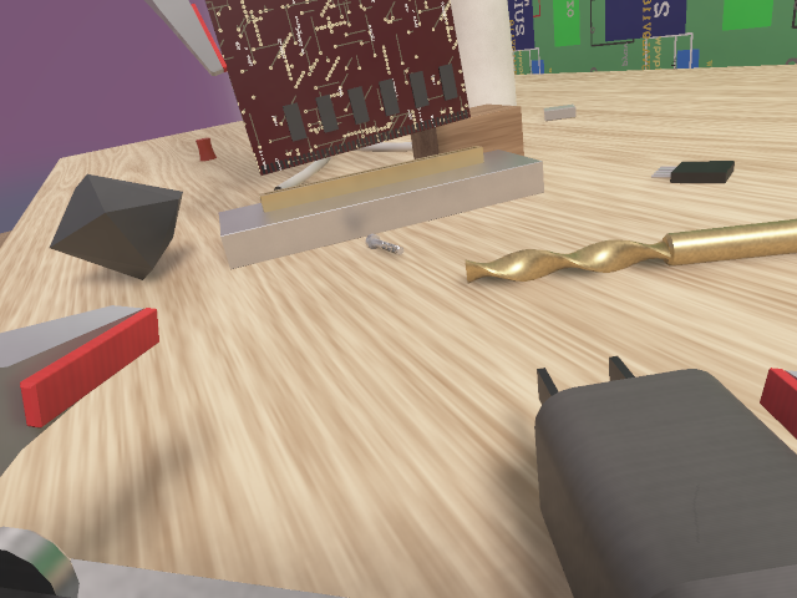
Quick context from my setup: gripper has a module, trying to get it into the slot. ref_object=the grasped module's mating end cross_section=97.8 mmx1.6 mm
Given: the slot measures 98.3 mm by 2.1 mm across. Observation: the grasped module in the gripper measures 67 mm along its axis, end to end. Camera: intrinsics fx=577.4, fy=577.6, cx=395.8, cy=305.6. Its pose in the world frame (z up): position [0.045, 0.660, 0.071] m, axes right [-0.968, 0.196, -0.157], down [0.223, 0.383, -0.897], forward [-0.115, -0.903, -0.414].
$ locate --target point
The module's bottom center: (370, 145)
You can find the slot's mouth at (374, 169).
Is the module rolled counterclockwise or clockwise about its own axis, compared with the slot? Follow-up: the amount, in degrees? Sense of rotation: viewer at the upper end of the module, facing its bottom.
counterclockwise, 3°
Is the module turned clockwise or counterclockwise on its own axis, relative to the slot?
counterclockwise
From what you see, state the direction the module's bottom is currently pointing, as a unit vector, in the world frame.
[-0.06, 0.07, -1.00]
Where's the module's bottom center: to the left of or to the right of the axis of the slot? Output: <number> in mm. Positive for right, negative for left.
0.0
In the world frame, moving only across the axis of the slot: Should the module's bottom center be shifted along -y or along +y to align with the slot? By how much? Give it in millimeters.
Unclear from this view: probably between 9.0 mm -y and 2.0 mm +y. I'd look again from closer, or from another side.
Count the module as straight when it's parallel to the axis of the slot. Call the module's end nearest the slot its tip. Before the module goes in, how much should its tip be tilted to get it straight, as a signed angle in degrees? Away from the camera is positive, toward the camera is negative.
+3°
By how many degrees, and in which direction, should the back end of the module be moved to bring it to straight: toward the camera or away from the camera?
3°, toward the camera
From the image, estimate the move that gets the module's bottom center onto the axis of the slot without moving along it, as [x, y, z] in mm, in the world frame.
[0.0, 0.2, 0.0]
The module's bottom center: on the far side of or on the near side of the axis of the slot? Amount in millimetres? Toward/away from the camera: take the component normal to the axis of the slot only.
Hard to tell from this view: probably between 3.0 mm to the near side and 9.0 mm to the far side. I'd look again from closer, or from another side.
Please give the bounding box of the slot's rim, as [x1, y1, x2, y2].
[268, 147, 473, 193]
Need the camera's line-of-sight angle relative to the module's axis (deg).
85°
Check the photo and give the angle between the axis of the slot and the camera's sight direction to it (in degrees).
79°
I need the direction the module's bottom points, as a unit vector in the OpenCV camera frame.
[0.23, 0.90, 0.36]
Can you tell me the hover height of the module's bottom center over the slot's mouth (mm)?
10.6 mm
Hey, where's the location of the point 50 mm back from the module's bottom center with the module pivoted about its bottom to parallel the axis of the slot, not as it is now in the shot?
(348, 18)
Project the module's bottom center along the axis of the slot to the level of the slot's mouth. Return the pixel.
(374, 169)
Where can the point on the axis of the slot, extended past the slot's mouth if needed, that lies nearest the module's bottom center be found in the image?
(370, 145)
